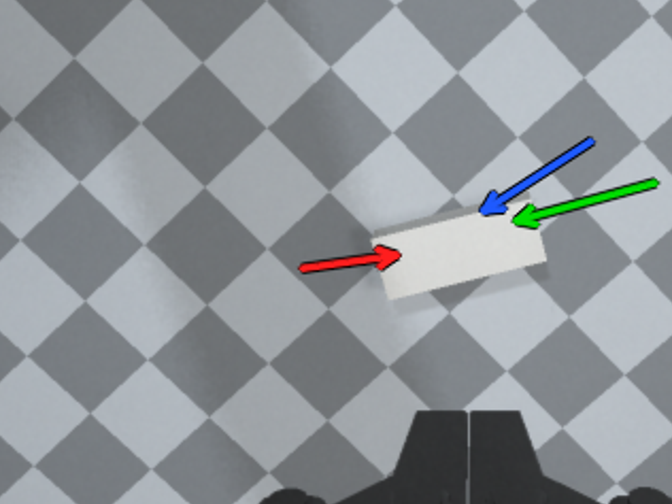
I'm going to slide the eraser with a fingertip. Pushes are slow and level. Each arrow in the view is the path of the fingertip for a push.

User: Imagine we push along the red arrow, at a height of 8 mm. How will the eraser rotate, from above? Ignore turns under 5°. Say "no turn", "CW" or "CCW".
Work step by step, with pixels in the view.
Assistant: The push goes from [302, 268] to [395, 255].
In the view, it goes mostly right.
The center of mass is at [459, 245].
The push's line passes through the center of mass.
Pushing right, through the center of mass, slides it with almost no turn.
Answer: no turn
